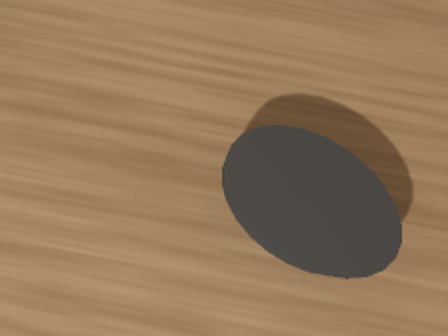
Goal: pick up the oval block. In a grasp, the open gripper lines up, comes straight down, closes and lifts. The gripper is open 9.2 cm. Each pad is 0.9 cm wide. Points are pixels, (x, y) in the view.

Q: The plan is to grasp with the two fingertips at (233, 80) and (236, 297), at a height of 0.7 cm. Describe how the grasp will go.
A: It slips out as the fingers close.
